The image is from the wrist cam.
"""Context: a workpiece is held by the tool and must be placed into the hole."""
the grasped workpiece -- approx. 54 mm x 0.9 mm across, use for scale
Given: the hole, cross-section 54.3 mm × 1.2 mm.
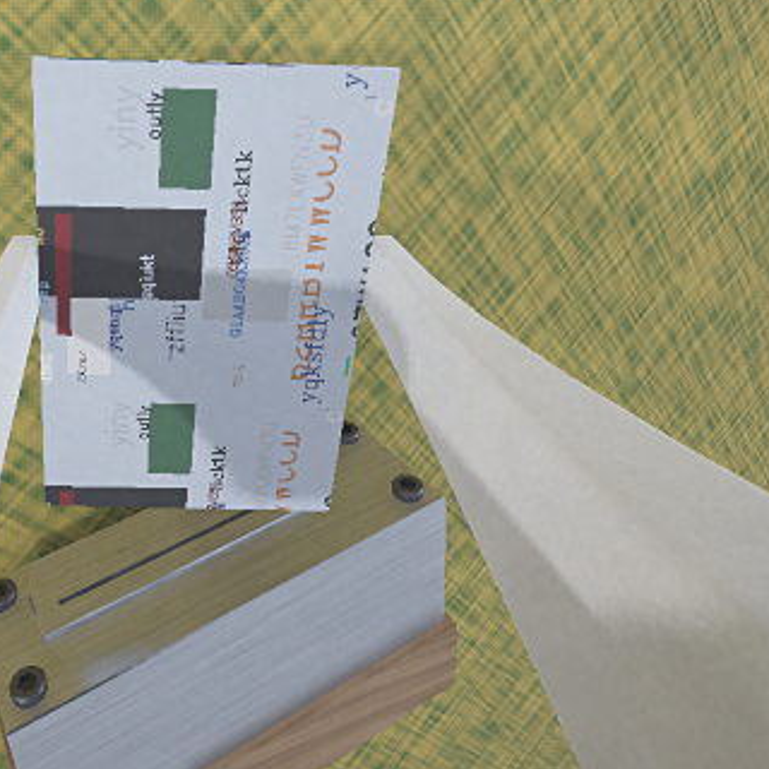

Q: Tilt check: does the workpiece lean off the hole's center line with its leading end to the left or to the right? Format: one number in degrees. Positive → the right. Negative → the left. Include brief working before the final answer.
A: Leading end at [187, 507]
50 mm back along its center line: [202, 277]
If it were straight, that would be at [153, 277]
The difference has a component of 48.2 px to the right
At about 6.03 px/mm, that's 48.2 / 6.03 = 8.0 mm
Its tail end leans asin(8.0 / 50) = 9° that way, so its leading end points to the left
Final answer: -9
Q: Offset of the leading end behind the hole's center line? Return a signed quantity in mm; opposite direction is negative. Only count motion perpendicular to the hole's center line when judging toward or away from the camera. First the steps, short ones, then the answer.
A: Leading end at [187, 507], hole at [181, 543]
Gap along the axis ≈ 16.8 mm
Pushed straight in, it lands at [196, 571]
Its miss has a component of 30.6 px toward the viewer
Scale that way ≈ 4.14 px/mm
Offset = 30.6 / 4.14 = 7.4 mm
Final answer: -7.4
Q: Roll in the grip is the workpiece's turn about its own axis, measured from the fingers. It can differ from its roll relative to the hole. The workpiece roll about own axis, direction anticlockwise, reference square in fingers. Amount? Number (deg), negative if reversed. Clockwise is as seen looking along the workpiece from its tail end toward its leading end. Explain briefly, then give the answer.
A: Across its leading end, its midline runs from [52, 504] to [320, 509]
Square in the fingers, that would run from [52, 504] to [320, 509]
So it's rolled about 0°
Final answer: 0
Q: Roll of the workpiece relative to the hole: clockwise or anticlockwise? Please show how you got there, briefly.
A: Across its leading end, its midline runs from [52, 504] to [320, 509]
Matched to the hole, that would run from [58, 551] to [298, 468]
So it's rolled about 24° clockwise
Final answer: Clockwise
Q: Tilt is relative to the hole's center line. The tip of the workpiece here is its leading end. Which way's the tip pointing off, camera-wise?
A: Away from the camera.
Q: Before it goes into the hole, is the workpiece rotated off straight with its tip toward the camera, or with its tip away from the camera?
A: It's rotated with its tip away from the camera.
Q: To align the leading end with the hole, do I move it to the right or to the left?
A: Left
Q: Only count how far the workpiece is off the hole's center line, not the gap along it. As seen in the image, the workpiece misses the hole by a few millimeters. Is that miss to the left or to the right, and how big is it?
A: To the right, 2.1 mm
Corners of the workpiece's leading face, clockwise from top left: [53, 502], [320, 507], [321, 511], [52, 506]
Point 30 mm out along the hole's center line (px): [164, 427]
